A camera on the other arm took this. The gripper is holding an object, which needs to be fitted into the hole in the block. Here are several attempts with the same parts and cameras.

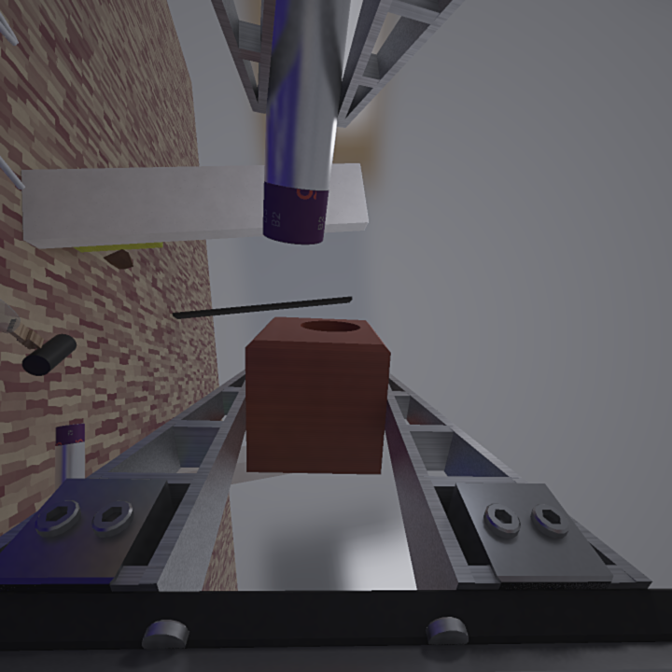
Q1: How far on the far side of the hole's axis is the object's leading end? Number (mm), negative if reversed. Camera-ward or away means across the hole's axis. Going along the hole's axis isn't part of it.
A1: +4
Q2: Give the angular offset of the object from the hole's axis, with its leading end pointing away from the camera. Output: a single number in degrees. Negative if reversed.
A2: +17
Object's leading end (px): (293, 237)
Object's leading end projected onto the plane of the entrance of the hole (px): (291, 322)

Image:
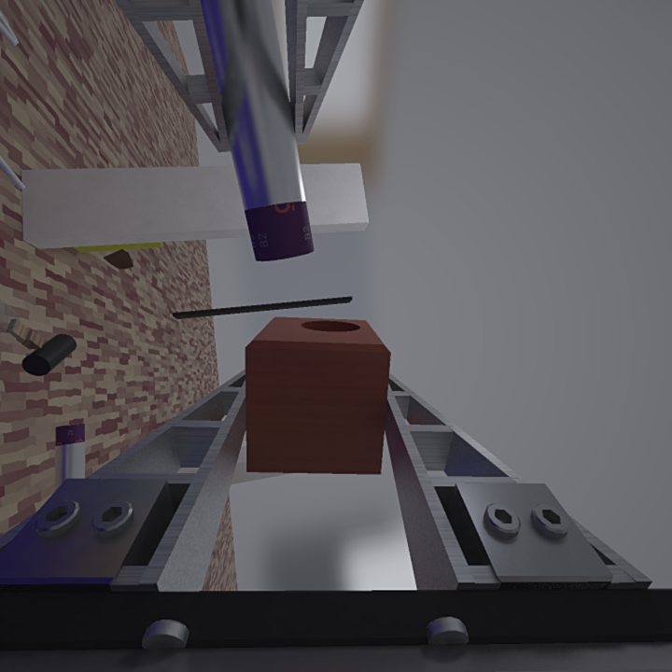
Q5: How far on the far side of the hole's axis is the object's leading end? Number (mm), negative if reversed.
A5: +5
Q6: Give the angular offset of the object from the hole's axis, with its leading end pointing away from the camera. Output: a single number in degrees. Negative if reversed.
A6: +7
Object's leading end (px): (285, 256)
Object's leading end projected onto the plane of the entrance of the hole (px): (284, 321)

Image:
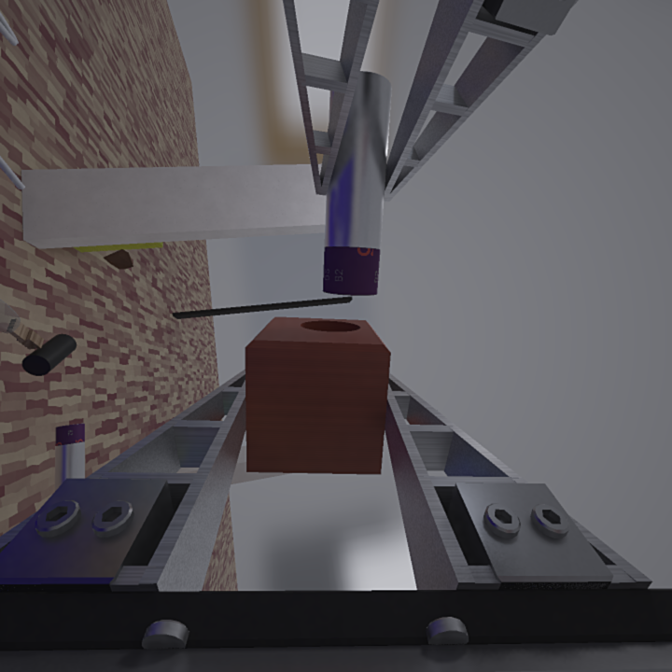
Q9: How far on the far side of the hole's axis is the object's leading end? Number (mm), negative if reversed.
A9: +11
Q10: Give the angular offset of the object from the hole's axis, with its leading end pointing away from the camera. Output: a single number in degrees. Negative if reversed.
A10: 0
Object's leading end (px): (349, 293)
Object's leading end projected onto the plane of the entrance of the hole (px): (348, 321)

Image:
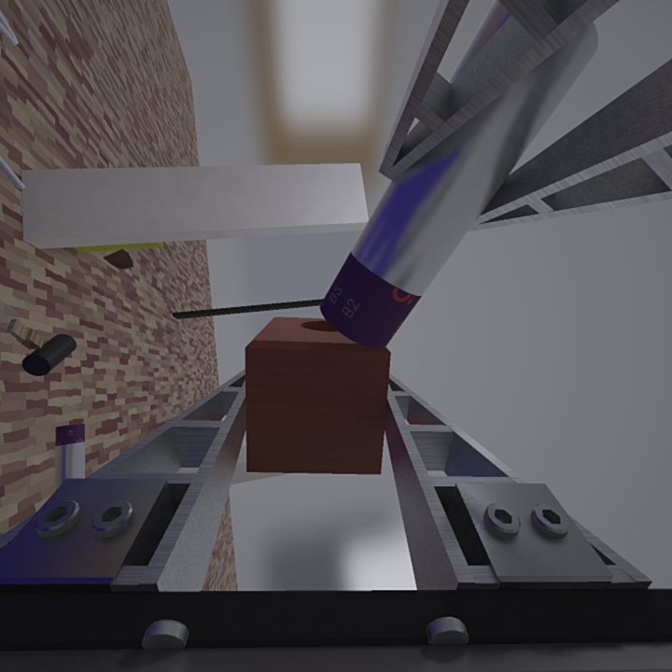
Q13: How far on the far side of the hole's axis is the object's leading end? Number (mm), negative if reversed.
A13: -29
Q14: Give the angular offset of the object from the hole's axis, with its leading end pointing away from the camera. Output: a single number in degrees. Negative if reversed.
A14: +14
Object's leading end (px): (353, 325)
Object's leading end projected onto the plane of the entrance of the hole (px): (352, 345)

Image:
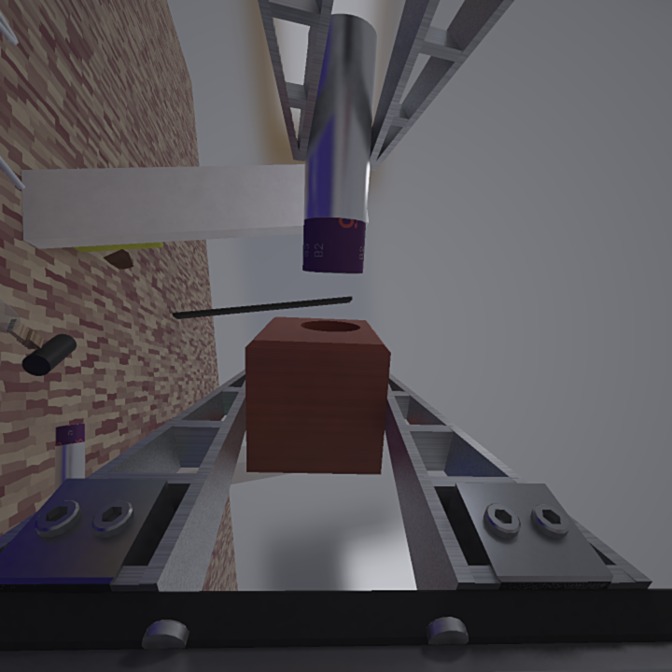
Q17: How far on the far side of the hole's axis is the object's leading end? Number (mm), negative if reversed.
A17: 0
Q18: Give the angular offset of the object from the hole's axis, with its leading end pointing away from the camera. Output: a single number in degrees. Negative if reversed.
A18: 0
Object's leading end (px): (332, 272)
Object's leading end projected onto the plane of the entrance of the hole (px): (330, 325)

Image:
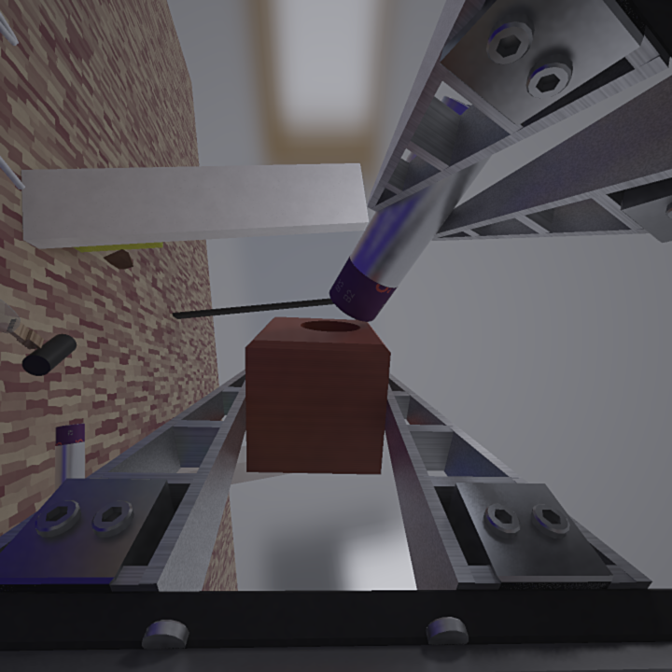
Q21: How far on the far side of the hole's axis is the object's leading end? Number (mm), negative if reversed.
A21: +13
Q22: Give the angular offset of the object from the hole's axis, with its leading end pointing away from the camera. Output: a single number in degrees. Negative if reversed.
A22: +23
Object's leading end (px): (352, 304)
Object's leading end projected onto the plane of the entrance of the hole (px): (351, 320)

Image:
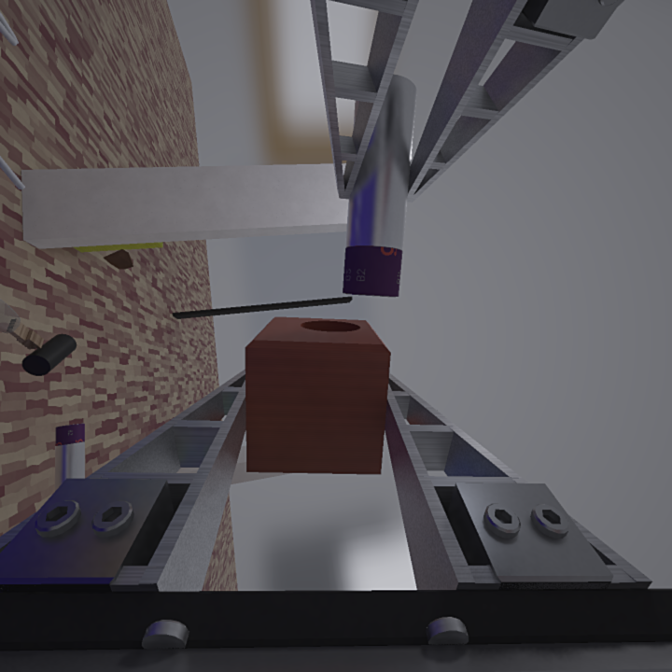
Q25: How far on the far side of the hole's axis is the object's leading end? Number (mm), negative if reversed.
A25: +8
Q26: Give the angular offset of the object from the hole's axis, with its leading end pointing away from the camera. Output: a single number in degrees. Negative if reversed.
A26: -4
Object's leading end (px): (370, 295)
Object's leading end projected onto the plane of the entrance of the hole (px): (368, 324)

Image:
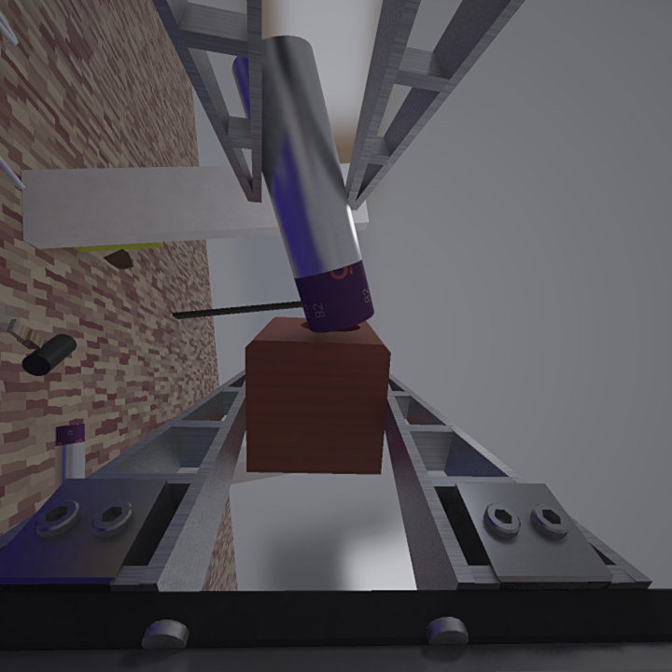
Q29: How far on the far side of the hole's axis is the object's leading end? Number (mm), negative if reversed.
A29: -15
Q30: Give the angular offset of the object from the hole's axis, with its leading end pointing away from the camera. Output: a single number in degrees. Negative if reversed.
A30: +5
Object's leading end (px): (341, 320)
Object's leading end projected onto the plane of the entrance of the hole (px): (341, 334)
